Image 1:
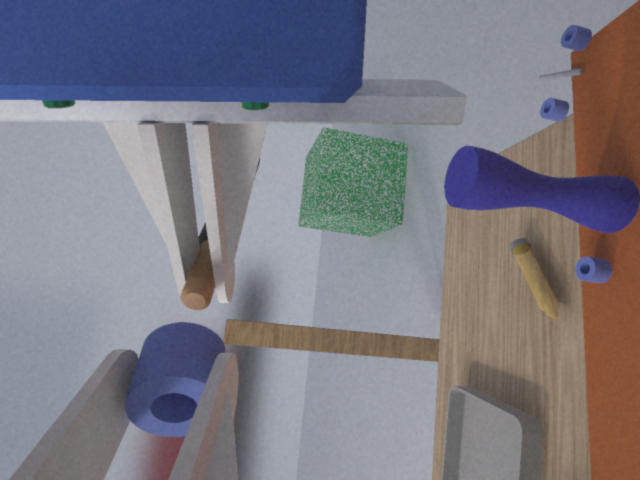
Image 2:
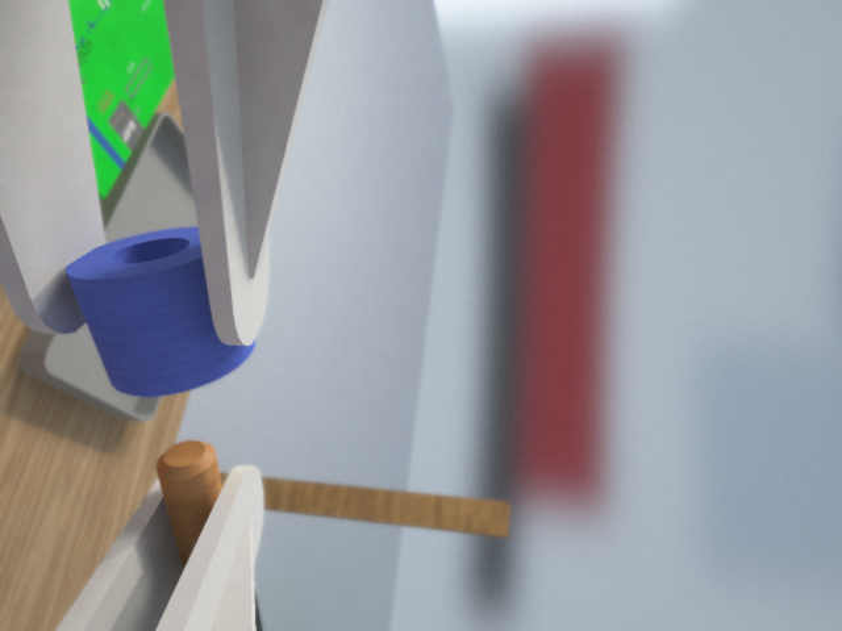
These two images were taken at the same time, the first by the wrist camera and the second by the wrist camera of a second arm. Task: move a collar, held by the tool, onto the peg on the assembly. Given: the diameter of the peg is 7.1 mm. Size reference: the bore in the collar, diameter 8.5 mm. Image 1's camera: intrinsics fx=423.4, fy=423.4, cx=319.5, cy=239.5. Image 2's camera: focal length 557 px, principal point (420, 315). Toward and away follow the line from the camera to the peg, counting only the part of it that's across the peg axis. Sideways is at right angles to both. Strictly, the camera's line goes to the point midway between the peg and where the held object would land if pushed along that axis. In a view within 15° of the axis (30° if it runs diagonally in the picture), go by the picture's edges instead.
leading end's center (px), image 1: (184, 351)
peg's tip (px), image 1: (194, 301)
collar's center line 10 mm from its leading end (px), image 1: (177, 389)
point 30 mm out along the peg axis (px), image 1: (153, 411)
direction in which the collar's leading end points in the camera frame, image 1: [-0.13, -0.52, 0.85]
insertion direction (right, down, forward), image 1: [-0.02, -0.50, 0.87]
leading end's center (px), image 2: (185, 358)
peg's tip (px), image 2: (184, 453)
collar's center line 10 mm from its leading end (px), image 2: (162, 285)
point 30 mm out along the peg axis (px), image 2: (130, 224)
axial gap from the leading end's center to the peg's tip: 10.9 mm
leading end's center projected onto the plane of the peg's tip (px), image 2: (200, 427)
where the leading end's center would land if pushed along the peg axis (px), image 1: (196, 318)
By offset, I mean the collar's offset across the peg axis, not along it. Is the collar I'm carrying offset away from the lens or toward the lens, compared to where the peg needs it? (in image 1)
It's offset away from the lens.
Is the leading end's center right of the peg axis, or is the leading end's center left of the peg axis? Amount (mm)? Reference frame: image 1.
right, 1.7 mm
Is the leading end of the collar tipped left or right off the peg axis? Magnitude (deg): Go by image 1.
left, 6°
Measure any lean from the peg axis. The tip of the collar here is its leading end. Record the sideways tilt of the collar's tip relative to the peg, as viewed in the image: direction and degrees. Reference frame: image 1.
Left, 6°
